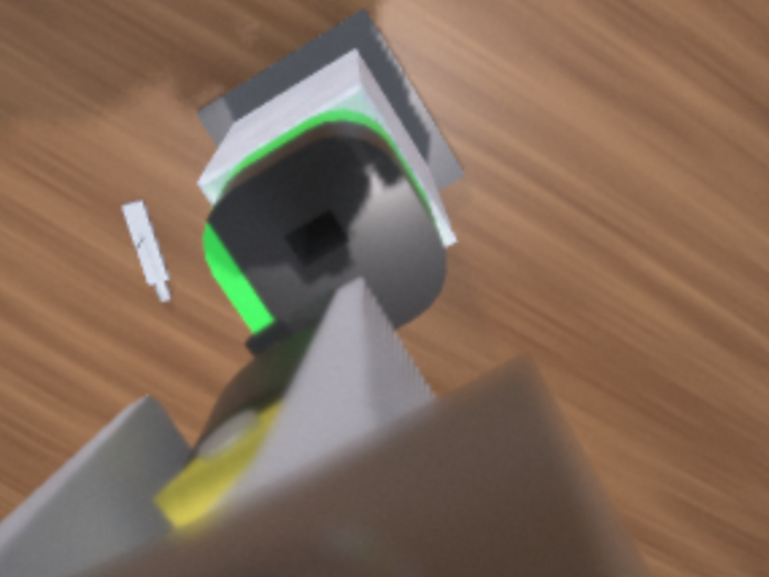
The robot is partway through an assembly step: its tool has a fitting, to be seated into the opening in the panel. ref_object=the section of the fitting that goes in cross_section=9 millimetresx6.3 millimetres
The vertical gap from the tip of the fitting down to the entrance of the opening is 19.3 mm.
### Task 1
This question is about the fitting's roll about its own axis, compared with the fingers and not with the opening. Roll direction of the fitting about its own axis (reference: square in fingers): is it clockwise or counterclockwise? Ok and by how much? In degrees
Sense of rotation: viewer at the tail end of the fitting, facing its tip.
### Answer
4.5 degrees counterclockwise
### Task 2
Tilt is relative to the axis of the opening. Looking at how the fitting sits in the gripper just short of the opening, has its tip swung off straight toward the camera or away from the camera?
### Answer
Its tip has swung 5.2° away from the camera.
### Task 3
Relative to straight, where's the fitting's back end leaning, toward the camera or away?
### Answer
It's leaning toward the camera.
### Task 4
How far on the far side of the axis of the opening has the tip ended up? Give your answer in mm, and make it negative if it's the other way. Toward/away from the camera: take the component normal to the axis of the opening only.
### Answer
6
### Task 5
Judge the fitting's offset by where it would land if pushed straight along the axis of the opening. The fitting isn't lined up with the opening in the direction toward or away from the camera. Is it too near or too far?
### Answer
Too far
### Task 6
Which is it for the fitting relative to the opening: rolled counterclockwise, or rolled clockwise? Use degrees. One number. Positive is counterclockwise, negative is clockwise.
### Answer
4.4
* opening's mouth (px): [316, 238]
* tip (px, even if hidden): [319, 319]
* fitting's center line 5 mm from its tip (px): [316, 329]
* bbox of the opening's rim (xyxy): [283, 209, 350, 267]
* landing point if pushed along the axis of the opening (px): [322, 275]
